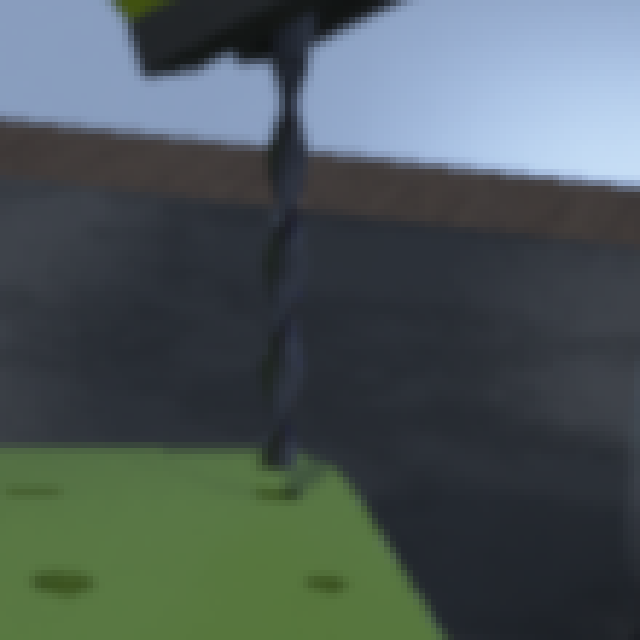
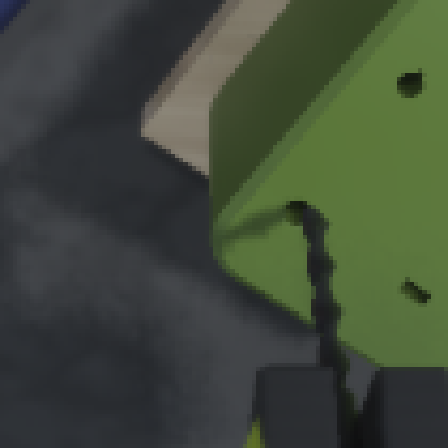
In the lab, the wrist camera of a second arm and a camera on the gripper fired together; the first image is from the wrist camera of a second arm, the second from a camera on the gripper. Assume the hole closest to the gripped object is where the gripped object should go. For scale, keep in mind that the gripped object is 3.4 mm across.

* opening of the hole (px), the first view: (277, 493)
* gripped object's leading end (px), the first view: (277, 467)
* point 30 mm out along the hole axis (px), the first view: (303, 127)
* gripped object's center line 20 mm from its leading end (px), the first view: (285, 220)
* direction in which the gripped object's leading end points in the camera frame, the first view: [0.00, 0.95, 0.30]
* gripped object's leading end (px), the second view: (314, 214)
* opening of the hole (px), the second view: (297, 213)
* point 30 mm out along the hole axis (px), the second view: (320, 359)
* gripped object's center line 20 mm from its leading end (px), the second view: (328, 317)
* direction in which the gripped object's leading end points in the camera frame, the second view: [0.03, -0.63, 0.77]
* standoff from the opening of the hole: 3 mm
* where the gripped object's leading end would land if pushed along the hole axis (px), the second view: (312, 203)
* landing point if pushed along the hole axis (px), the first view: (275, 501)
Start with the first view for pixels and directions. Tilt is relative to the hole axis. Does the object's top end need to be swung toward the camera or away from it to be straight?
The top end needs to be swung toward the camera.
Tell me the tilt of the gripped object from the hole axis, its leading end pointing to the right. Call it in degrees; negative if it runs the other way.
2
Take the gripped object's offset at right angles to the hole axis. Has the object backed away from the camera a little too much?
No
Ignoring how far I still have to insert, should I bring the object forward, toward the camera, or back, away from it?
I should bring it back.
